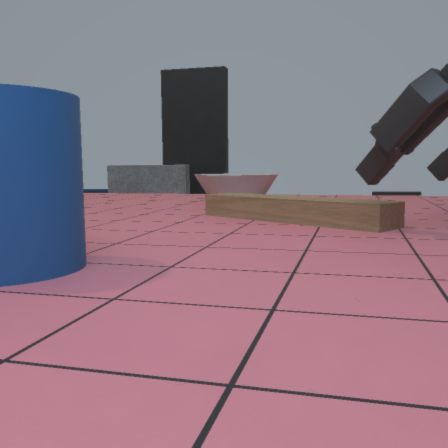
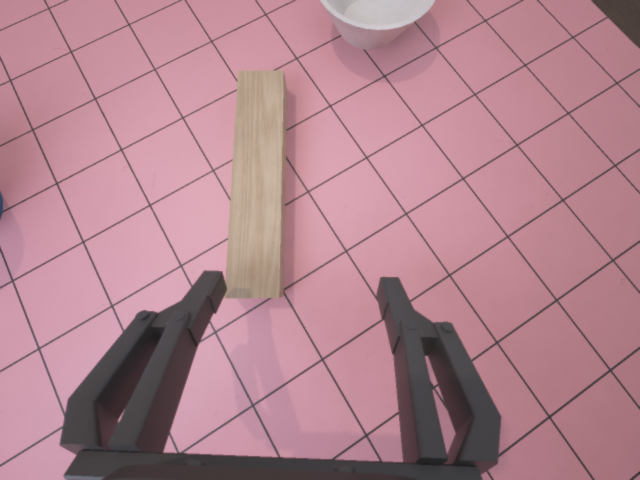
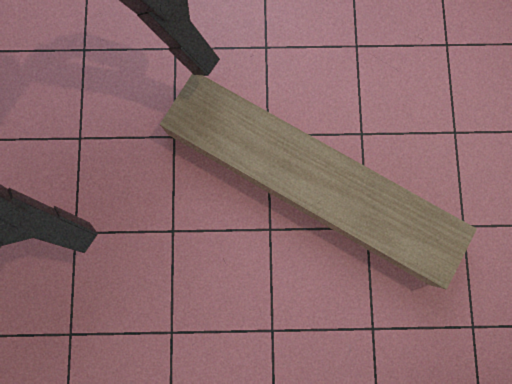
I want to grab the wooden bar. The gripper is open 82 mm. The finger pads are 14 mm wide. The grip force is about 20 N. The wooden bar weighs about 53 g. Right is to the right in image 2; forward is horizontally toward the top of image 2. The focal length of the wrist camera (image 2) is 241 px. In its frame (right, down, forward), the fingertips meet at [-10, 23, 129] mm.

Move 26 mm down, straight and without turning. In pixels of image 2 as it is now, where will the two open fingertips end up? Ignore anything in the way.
[241, 280] and [368, 285]

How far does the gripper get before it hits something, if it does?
About 12 mm

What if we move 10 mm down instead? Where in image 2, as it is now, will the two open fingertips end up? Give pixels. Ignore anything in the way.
[231, 280] and [374, 285]

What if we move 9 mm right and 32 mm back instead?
[237, 344] and [397, 350]
